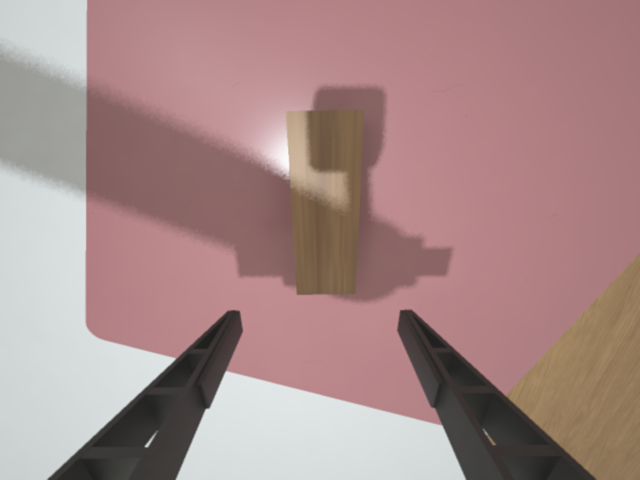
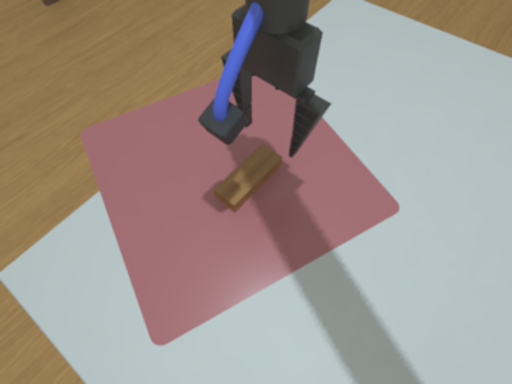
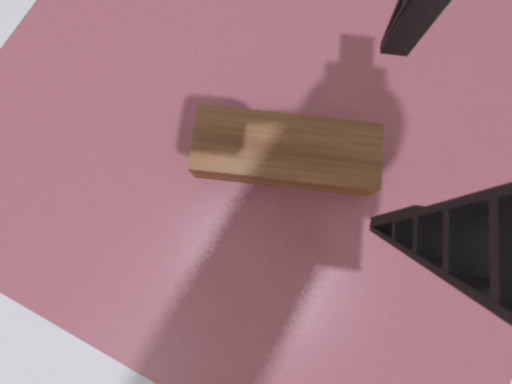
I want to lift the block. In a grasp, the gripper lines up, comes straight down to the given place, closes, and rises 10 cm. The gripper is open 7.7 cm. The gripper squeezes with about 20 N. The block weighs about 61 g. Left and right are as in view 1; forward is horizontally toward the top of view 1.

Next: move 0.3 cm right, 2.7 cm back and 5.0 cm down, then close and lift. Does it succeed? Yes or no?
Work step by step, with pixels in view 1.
Open fingertips: (271, 304) and (375, 303)
Their height above the table: 1.6 cm
Way in: clear.
Between the pads: nothing. They close 0.6 cm to the side of it.
Answer: No
